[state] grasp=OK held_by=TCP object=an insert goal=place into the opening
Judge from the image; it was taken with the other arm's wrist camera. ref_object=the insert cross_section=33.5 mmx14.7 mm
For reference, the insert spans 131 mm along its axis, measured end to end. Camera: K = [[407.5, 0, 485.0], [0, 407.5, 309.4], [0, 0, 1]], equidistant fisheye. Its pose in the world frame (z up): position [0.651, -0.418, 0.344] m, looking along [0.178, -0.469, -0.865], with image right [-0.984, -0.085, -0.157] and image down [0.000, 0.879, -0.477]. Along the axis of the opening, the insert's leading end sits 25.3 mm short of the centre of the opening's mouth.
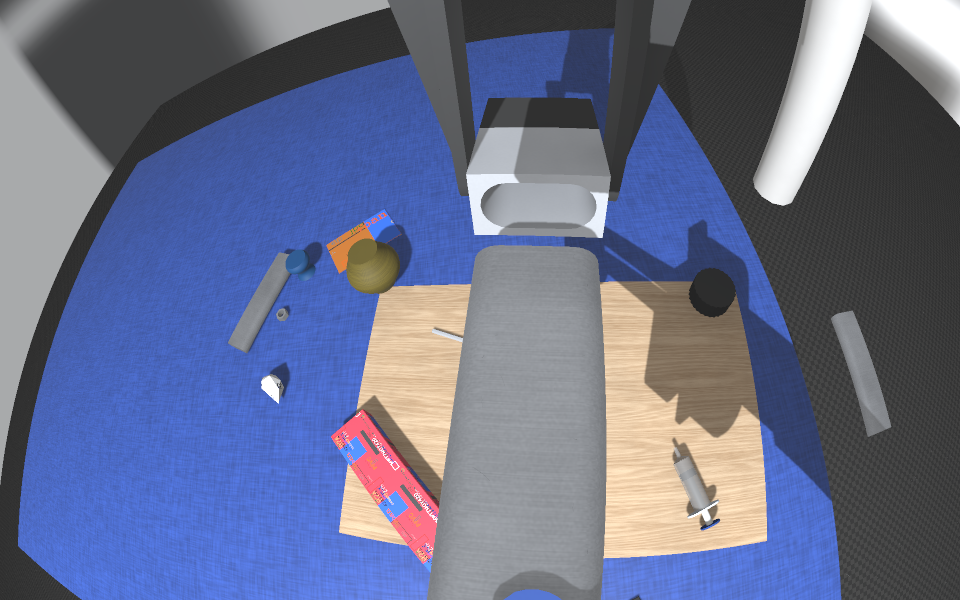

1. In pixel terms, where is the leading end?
(536, 264)

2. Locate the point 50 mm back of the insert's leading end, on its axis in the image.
(526, 450)

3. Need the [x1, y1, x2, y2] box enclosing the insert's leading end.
[475, 245, 598, 281]

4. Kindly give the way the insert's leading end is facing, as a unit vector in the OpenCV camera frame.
[0.10, -0.83, 0.54]

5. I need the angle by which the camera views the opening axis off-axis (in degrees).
36.8°

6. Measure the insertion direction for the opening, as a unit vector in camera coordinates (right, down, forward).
[0.11, -0.78, 0.62]

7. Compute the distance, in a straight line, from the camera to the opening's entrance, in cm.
12.9 cm

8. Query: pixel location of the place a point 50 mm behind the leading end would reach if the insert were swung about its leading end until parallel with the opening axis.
(526, 444)

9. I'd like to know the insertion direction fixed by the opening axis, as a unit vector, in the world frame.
[0.00, -0.98, -0.18]

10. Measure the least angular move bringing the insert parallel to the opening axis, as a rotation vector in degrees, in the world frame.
[5, 0, 0]

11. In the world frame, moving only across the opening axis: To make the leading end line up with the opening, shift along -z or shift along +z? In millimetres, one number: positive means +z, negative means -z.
0.4

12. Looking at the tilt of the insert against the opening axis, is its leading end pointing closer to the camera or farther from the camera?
closer

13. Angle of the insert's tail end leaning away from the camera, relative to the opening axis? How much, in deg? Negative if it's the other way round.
5.3

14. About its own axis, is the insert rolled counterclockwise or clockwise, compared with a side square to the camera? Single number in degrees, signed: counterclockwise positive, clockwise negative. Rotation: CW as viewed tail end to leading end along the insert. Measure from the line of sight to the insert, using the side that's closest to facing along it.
1.1

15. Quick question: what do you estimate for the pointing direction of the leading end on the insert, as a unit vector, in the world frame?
[0.00, -1.00, -0.09]

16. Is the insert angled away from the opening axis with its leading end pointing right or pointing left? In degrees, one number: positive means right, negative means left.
-0.2

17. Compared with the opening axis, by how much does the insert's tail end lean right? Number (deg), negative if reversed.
0.2
